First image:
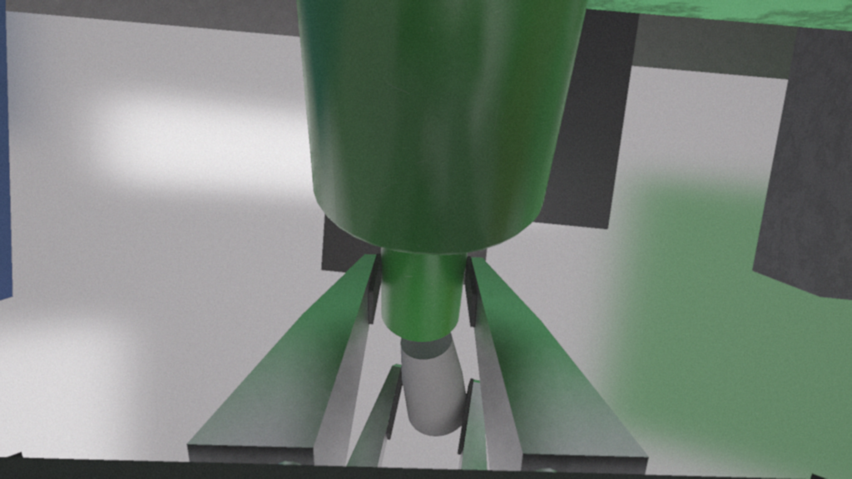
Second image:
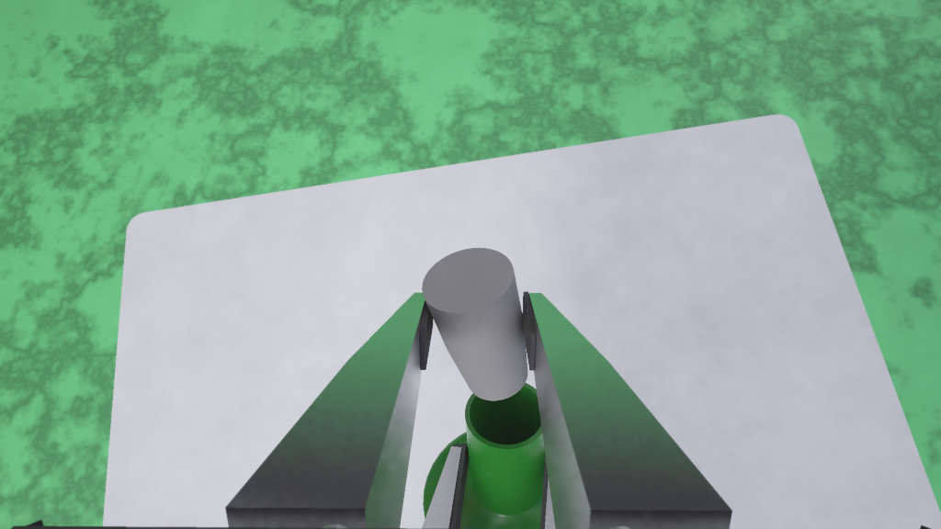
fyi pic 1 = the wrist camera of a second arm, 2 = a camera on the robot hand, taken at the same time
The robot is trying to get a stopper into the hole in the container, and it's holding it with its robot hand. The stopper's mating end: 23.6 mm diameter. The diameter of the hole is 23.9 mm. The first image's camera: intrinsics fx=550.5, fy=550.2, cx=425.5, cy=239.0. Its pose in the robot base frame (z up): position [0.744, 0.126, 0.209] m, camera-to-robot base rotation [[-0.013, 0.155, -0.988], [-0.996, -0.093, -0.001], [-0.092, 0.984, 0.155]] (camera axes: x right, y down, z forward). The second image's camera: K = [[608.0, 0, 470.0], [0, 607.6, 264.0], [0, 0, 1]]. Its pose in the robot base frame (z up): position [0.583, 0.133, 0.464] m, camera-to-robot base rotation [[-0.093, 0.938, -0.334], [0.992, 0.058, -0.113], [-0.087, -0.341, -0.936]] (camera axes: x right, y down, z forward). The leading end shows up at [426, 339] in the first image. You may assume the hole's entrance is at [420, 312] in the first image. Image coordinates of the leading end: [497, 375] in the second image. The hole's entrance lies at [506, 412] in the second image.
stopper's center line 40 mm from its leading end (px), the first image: [437, 407]
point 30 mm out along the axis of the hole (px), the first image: [416, 368]
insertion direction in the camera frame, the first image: [0.05, -0.79, -0.61]
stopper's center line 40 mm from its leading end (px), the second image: [468, 281]
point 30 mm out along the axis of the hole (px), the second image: [504, 350]
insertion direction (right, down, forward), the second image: [0.05, 0.75, 0.66]
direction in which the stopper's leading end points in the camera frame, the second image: [0.22, 0.74, 0.64]
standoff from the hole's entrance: 1.60 cm
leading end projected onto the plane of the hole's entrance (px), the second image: [498, 406]
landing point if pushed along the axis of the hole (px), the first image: [428, 308]

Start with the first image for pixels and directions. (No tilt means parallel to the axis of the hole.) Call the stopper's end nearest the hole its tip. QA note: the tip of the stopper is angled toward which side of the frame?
Left

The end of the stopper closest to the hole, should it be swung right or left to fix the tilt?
It should be swung right.

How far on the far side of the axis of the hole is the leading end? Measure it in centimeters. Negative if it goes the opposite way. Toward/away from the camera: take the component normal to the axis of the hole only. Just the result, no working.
0.21

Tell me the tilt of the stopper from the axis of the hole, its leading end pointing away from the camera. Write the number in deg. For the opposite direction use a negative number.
1

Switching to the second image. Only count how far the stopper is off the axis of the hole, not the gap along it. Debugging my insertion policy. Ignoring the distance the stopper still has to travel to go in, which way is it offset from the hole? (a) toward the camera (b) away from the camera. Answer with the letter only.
b

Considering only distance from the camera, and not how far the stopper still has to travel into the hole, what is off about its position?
It is too far from the camera
